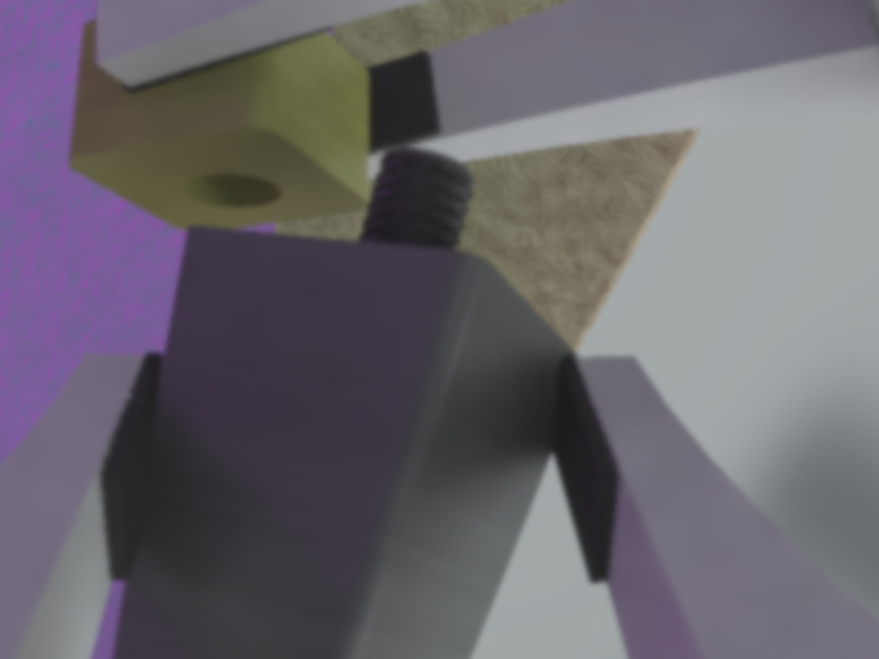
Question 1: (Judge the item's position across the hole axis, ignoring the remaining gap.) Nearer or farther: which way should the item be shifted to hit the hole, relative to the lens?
Farther
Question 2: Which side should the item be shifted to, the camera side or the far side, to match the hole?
The far side, 13.2 mm.
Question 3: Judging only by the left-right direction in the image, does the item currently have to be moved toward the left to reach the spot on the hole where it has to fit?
Yes
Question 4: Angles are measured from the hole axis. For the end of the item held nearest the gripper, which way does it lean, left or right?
left
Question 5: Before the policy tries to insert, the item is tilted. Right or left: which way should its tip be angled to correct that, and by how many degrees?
Left, 15 degrees
